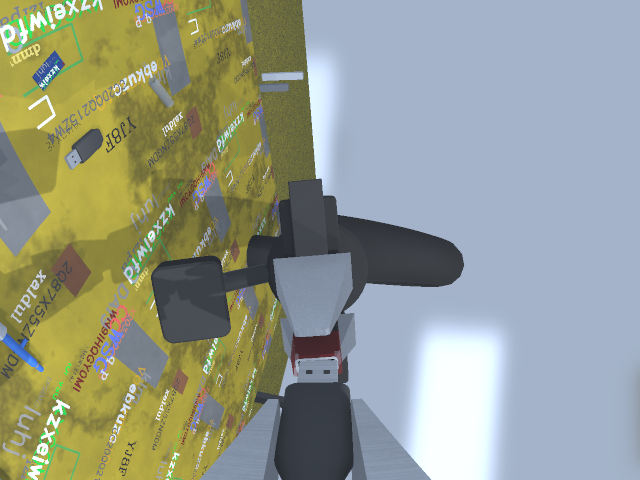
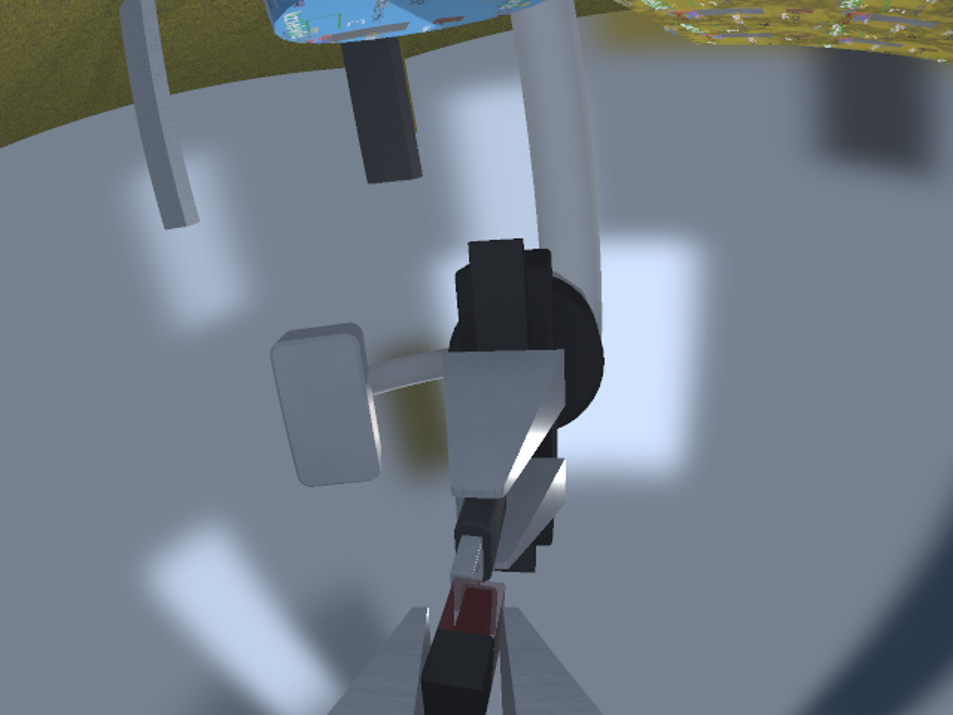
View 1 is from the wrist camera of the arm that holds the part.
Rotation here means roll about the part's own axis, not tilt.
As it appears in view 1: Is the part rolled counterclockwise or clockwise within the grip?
counterclockwise
